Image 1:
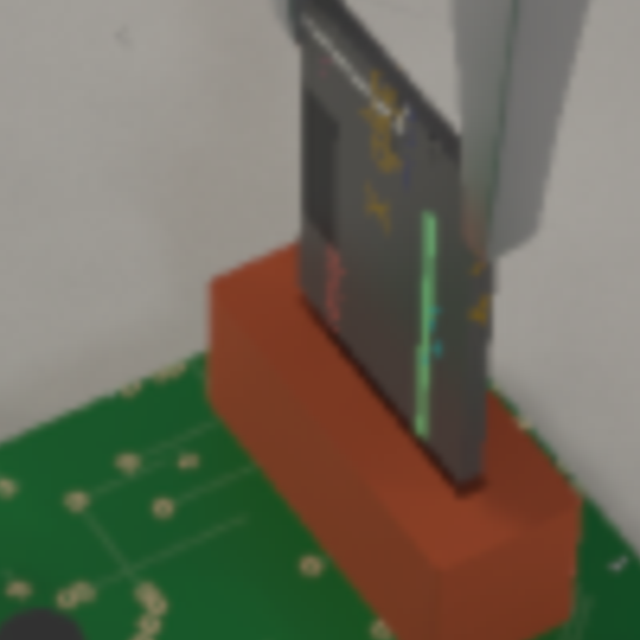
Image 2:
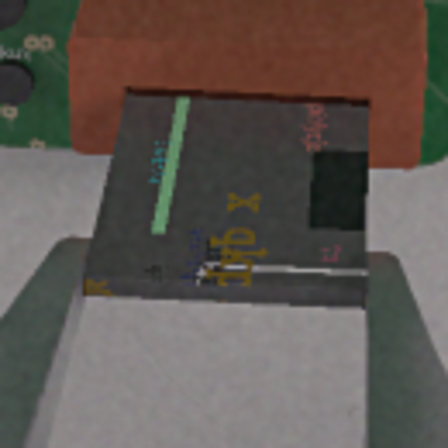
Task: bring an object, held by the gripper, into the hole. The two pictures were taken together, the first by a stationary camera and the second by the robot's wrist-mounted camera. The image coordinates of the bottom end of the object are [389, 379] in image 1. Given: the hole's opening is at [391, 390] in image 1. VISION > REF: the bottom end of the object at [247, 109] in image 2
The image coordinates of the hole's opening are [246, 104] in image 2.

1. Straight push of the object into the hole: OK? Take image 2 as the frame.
Yes. It's lined up and straight, so guide it straight in.
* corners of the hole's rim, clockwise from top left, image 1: [294, 297], [324, 284], [491, 485], [460, 499]
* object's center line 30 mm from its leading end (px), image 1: [400, 103]
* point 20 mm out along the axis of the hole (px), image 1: [398, 211]
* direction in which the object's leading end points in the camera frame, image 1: [0.05, 0.57, 0.82]
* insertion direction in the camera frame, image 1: [0.05, 0.57, 0.82]
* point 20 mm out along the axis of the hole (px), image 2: [232, 212]
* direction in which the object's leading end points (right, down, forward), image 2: [0.02, -0.53, 0.85]
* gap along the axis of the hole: 1.1 mm
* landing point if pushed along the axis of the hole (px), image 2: [248, 103]
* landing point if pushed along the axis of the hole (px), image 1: [388, 389]
